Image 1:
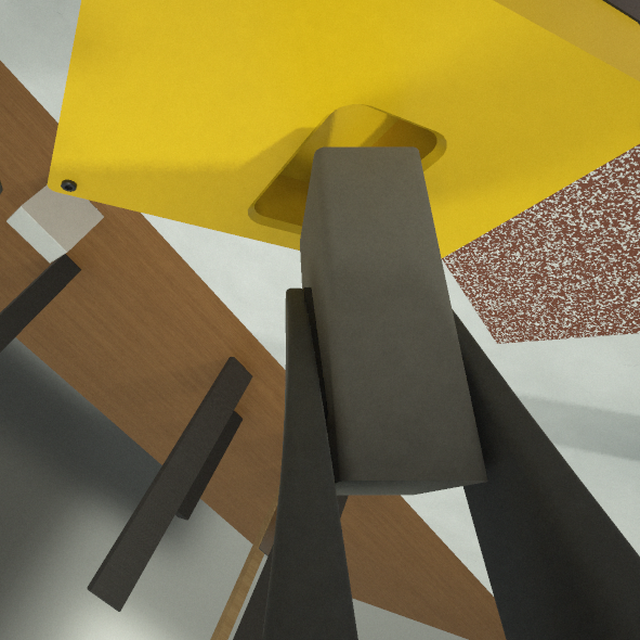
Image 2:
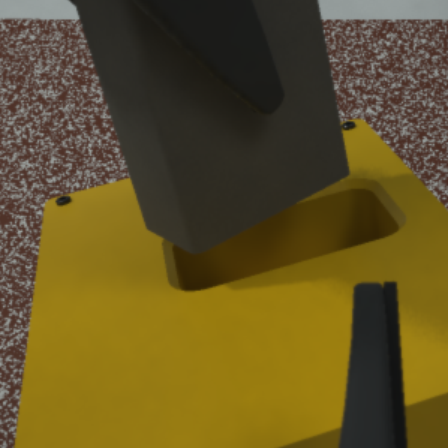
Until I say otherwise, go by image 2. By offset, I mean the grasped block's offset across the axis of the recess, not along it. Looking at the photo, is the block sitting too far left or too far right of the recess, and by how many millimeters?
Too far left, 5 mm
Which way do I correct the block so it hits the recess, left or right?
right
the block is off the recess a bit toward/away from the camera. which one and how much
toward, 1 mm
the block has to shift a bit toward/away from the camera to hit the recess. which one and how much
away, 1 mm
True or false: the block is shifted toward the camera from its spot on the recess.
True
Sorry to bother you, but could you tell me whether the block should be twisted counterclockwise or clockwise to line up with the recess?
Clockwise
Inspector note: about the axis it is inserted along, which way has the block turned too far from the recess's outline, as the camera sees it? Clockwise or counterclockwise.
counterclockwise
